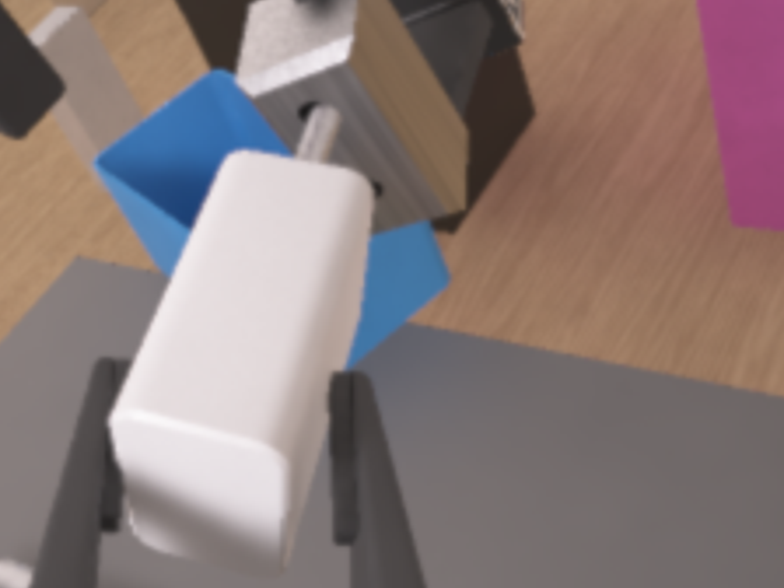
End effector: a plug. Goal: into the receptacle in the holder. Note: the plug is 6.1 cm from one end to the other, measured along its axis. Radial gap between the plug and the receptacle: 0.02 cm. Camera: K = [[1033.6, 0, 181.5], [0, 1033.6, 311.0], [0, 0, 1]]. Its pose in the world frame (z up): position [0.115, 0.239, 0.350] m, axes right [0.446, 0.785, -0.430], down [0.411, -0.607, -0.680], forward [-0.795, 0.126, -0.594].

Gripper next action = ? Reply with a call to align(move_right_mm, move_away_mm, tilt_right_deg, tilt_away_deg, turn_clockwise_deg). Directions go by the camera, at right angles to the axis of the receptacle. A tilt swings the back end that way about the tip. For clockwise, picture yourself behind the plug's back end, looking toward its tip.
align(2.5, 4.2, 9, 3, -31)
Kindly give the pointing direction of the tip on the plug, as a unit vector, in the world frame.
[-0.63, 0.78, 0.03]
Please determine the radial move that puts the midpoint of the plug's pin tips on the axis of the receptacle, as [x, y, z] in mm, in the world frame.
[-0.1, 0.8, -4.8]
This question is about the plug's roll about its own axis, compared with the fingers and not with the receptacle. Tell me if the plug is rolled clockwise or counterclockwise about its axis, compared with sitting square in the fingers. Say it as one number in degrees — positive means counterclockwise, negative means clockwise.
5.7
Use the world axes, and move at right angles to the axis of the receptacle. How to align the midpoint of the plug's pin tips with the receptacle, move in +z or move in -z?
-z
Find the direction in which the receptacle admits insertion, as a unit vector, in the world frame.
[-0.71, 0.69, 0.14]
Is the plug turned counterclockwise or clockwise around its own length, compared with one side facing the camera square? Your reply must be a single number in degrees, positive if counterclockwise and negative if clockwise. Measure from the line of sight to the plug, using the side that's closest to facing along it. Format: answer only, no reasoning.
11.8
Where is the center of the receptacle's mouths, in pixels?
(341, 152)
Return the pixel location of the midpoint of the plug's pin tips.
(324, 163)
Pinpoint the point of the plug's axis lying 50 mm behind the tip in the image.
(228, 431)
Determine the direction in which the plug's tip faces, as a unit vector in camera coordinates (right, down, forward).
[0.32, -0.75, 0.58]
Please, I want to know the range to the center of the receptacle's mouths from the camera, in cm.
16.9 cm
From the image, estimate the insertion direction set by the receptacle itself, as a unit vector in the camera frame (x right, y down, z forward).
[0.16, -0.81, 0.57]
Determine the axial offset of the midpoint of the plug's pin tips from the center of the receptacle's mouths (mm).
6.7 mm
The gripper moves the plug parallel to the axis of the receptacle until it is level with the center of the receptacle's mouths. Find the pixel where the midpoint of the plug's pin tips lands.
(327, 132)
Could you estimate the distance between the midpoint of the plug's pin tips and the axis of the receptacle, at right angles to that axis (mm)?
4.9 mm
